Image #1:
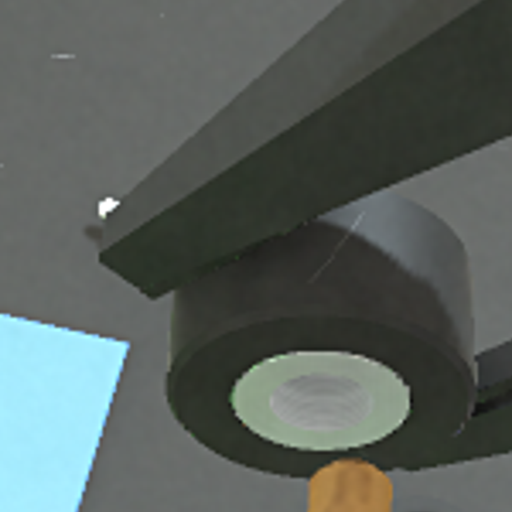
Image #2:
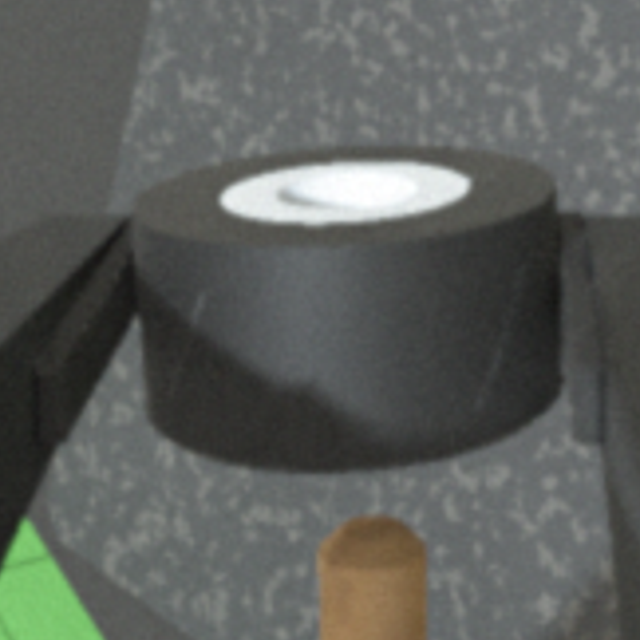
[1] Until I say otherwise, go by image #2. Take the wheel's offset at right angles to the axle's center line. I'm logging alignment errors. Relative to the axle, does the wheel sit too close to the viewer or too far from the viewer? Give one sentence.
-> It sits too far from the viewer.
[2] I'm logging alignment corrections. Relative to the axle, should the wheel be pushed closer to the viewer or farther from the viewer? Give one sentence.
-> It should be pushed closer to the viewer.
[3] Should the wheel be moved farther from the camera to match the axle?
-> No
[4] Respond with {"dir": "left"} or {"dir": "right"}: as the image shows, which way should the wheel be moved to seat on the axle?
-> {"dir": "right"}
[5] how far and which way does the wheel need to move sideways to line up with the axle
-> 1.1 mm right
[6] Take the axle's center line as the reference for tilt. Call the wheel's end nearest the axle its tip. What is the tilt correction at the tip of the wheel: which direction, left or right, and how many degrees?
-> Left, 2°
